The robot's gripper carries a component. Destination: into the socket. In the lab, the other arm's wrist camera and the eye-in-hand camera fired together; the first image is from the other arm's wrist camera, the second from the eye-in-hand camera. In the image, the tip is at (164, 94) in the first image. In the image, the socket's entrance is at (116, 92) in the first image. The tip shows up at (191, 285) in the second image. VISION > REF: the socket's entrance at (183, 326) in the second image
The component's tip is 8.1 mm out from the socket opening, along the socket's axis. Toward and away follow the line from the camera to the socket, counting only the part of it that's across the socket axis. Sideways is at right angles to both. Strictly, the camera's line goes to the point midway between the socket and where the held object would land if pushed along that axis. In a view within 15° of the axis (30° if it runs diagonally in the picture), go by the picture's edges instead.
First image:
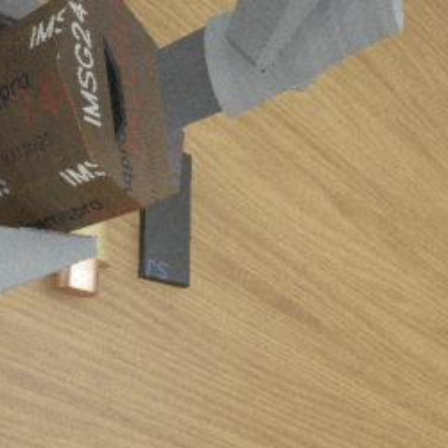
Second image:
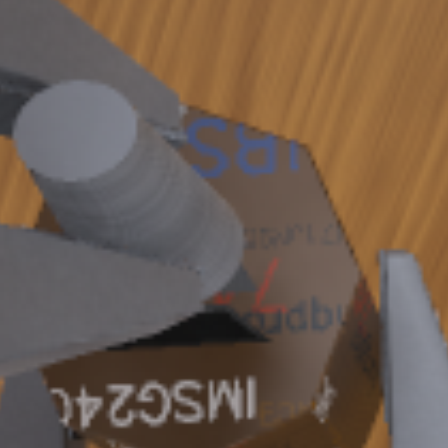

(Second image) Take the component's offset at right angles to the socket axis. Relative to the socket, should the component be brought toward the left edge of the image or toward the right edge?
It should be brought toward the left edge.

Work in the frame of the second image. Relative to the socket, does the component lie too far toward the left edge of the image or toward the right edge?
It lies too far toward the right edge.

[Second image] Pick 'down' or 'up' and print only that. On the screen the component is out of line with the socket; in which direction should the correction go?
down

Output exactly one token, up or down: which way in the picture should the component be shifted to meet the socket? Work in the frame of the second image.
down
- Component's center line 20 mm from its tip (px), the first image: (281, 42)
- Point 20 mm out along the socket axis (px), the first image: (224, 42)
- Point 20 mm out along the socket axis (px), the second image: (129, 261)
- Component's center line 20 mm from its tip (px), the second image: (134, 209)
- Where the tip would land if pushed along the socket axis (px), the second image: (210, 310)
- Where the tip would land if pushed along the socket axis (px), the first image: (123, 112)
